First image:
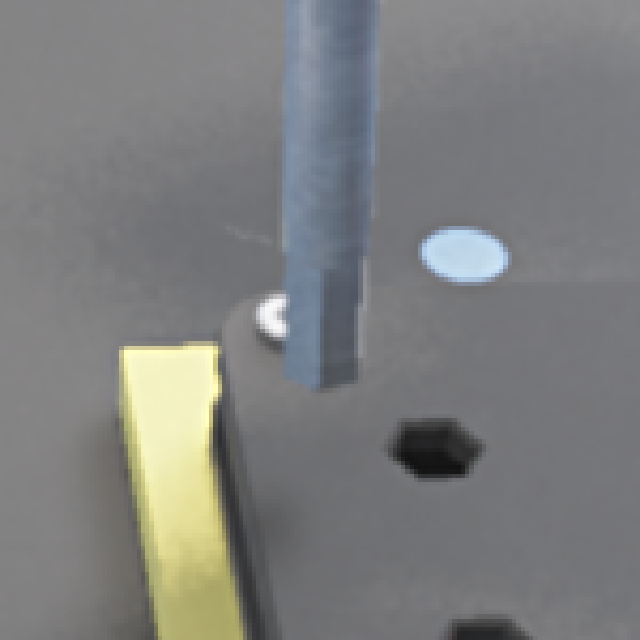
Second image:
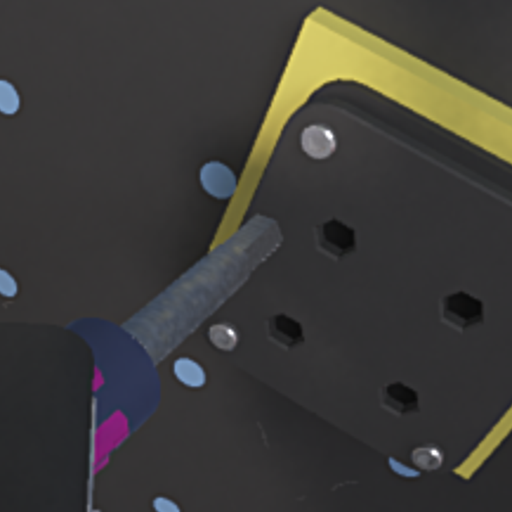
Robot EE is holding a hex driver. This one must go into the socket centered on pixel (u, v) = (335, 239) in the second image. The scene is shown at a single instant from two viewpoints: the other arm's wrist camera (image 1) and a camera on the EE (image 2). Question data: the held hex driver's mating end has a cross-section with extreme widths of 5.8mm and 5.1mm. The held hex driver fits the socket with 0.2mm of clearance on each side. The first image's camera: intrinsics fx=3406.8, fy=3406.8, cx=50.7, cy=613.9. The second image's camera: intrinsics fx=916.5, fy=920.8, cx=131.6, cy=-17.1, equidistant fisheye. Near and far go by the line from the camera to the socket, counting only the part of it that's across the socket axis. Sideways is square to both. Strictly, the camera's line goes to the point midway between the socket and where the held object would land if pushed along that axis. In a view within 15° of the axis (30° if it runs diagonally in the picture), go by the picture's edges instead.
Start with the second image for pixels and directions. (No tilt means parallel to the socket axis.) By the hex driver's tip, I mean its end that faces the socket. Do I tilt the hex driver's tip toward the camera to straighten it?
Yes.
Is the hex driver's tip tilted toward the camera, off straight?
No.
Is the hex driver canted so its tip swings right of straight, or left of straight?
Right
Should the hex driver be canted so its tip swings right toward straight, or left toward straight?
Left
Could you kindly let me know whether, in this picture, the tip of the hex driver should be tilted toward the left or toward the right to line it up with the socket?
The tip should be tilted toward the left.
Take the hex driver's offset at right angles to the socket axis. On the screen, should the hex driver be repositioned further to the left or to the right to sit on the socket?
It should be repositioned further to the right.
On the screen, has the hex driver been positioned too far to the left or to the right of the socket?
It has been positioned too far to the left.
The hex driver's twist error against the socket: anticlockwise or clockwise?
The twist error is anticlockwise.
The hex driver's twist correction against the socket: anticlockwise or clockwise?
The twist correction is clockwise.
